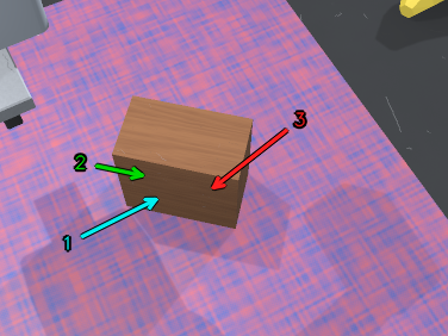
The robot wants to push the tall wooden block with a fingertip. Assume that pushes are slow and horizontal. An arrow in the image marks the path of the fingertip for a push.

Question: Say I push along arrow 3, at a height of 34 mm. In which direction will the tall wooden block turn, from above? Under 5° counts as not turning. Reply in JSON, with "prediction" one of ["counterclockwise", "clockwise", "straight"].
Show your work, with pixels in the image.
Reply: The push goes from [286, 130] to [213, 187].
In the image, it goes mostly left.
The center of mass is at [186, 164].
The push's line passes below the center of mass.
Pushing left, below the center of mass, turns it clockwise.
Answer: {"prediction": "clockwise"}
